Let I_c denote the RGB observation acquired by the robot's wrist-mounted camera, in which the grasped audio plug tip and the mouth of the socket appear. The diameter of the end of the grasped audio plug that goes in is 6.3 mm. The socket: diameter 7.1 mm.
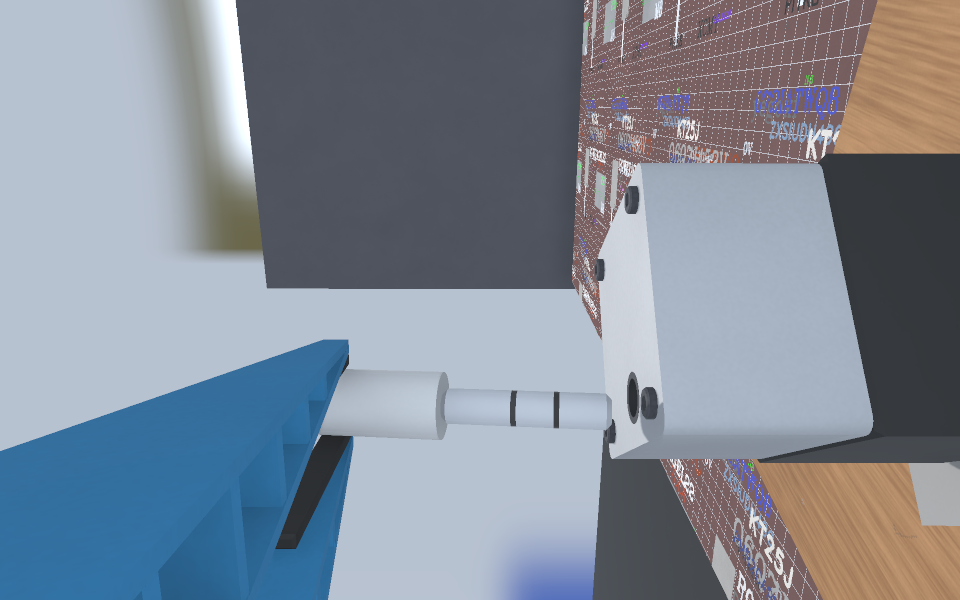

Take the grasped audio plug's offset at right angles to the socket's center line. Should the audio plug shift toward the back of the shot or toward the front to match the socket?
Toward the back
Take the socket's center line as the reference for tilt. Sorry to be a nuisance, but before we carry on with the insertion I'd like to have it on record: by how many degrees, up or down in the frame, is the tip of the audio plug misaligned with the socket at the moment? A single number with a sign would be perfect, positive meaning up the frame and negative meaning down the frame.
-2°
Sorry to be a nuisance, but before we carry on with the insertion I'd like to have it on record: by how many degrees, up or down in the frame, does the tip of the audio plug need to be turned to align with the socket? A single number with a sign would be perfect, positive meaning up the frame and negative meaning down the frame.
+2°
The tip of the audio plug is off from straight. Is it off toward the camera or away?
toward
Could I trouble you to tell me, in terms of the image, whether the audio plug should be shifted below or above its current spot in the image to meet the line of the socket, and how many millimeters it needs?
Above, 2.5 mm
